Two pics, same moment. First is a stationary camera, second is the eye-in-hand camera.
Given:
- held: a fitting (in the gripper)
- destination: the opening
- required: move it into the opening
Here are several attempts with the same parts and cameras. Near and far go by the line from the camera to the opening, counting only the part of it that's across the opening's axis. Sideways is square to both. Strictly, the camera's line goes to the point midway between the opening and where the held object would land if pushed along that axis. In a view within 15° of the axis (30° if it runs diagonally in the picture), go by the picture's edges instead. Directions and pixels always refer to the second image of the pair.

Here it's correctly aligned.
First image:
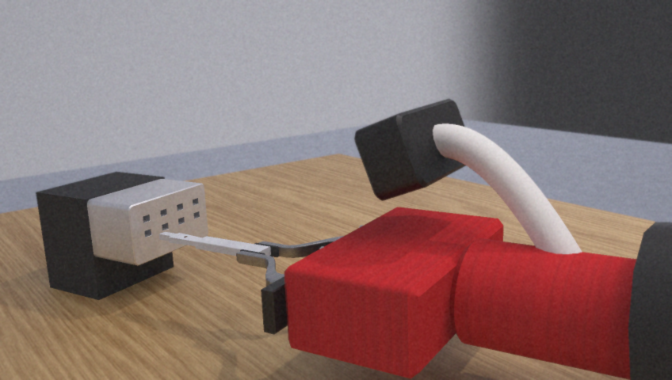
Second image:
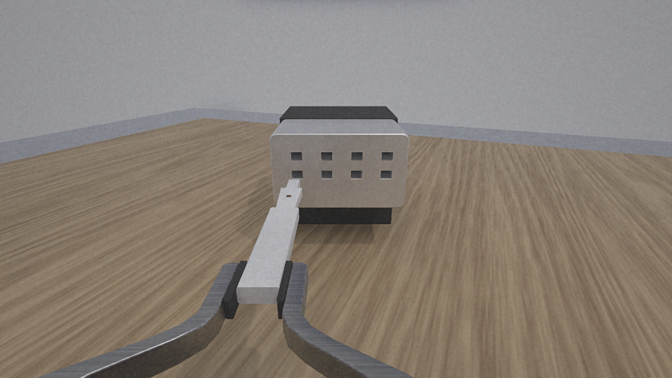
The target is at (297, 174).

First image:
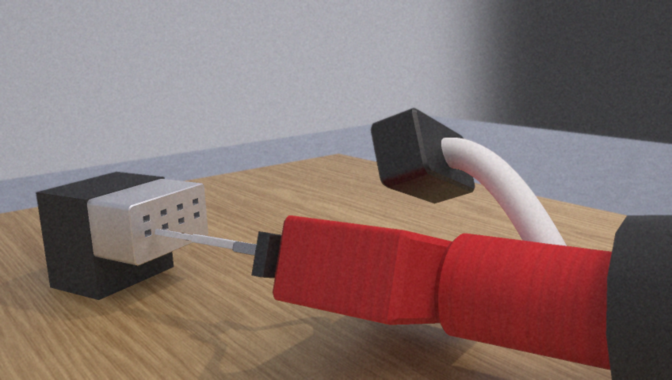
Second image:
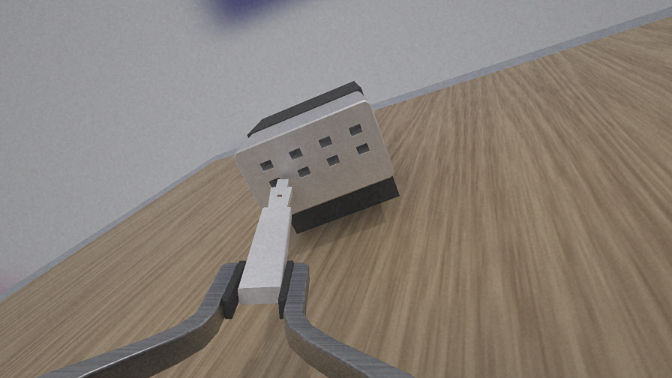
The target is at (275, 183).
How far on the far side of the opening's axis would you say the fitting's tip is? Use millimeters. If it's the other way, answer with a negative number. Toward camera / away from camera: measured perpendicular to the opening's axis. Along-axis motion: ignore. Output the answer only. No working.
-2.7

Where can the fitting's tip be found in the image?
(283, 182)

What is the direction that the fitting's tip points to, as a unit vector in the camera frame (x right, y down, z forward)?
[-0.07, -0.37, 0.93]
